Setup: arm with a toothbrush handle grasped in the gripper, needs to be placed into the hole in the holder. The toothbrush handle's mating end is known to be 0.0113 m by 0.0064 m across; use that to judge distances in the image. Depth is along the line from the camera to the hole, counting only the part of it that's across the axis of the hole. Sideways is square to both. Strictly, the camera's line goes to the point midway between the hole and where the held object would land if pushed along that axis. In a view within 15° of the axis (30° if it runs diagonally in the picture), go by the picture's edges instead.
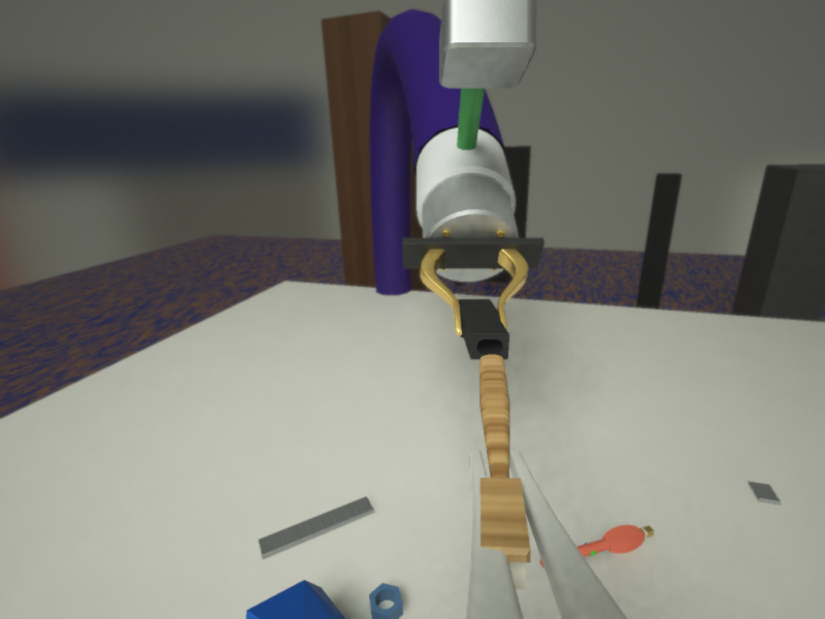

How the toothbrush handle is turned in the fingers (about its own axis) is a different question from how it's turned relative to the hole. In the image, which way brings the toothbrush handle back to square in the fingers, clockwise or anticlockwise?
clockwise

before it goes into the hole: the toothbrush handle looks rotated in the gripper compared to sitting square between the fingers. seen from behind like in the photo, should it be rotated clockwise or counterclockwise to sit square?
clockwise

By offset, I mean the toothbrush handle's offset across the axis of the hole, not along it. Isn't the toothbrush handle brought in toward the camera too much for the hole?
No

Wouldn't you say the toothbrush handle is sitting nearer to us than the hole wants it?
No

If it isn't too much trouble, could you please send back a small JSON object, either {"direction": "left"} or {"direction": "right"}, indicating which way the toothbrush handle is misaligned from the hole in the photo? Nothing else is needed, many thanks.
{"direction": "left"}

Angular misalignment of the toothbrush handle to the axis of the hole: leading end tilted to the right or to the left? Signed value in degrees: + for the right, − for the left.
8

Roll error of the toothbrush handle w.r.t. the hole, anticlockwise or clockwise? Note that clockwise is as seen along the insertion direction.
anticlockwise

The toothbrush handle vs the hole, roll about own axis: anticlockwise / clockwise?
anticlockwise
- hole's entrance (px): (489, 346)
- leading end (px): (491, 358)
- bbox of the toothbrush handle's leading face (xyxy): [484, 354, 498, 362]
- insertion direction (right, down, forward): [0.00, -0.28, 0.96]
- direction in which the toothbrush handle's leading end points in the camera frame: [0.14, -0.28, 0.95]
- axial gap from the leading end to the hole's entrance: 10.2 mm
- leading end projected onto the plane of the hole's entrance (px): (487, 350)
